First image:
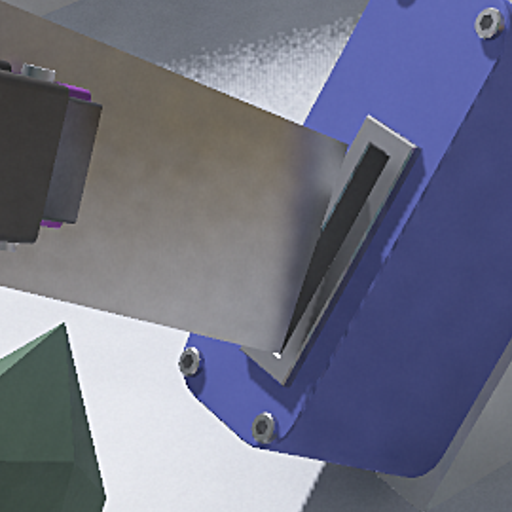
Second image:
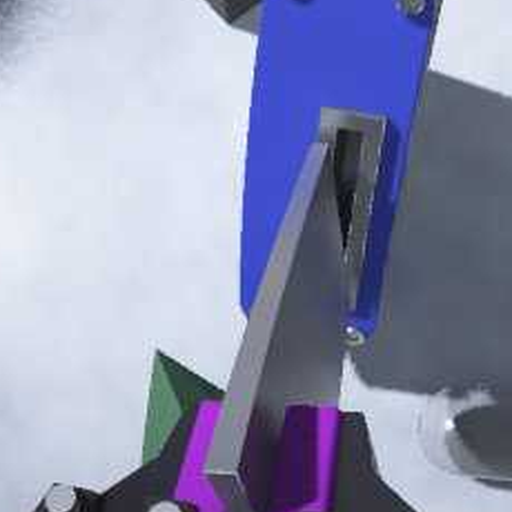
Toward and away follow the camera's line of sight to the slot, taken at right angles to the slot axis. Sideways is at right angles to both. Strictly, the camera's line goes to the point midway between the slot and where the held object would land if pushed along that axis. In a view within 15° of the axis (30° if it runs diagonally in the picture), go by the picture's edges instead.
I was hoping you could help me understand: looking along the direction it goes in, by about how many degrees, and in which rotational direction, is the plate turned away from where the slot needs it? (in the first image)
13.8° counterclockwise
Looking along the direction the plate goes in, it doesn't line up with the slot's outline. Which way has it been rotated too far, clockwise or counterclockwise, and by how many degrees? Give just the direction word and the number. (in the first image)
counterclockwise 13.8
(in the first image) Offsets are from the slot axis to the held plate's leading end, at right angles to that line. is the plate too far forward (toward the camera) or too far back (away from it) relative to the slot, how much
too far back, 0.9 mm
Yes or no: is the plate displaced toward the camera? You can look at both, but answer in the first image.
No
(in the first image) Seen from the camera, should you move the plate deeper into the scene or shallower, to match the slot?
Shallower
